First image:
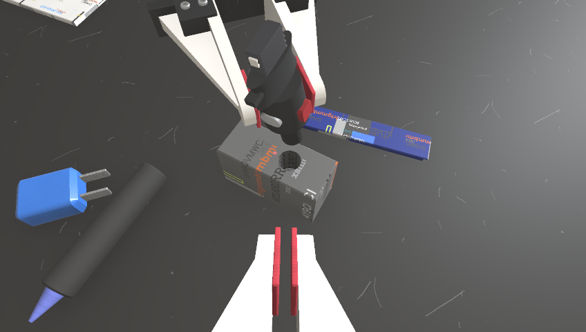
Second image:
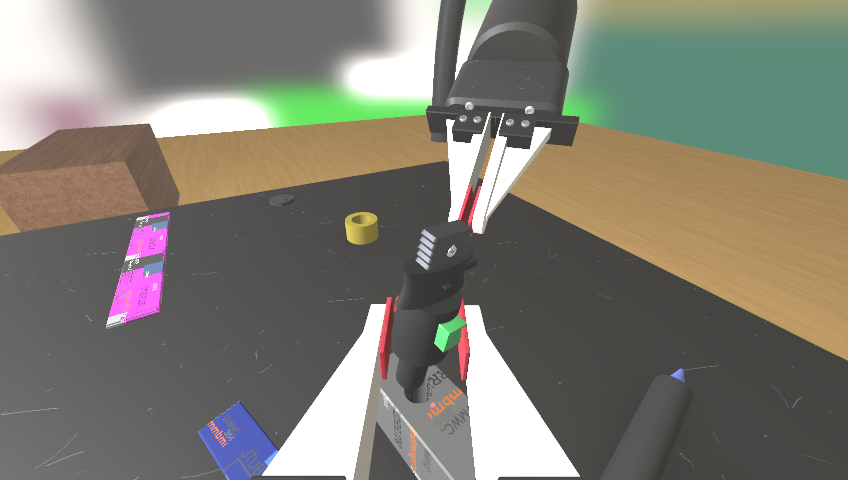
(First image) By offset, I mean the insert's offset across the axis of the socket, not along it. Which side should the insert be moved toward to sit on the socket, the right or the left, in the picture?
left
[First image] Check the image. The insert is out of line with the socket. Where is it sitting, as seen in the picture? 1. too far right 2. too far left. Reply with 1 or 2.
1
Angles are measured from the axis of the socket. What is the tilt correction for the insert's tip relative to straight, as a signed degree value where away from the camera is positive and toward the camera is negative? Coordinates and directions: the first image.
-5°
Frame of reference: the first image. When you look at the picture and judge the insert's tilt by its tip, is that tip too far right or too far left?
The tip is too far right.
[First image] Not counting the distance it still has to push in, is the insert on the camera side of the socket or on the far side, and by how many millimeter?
On the far side, 5 mm.
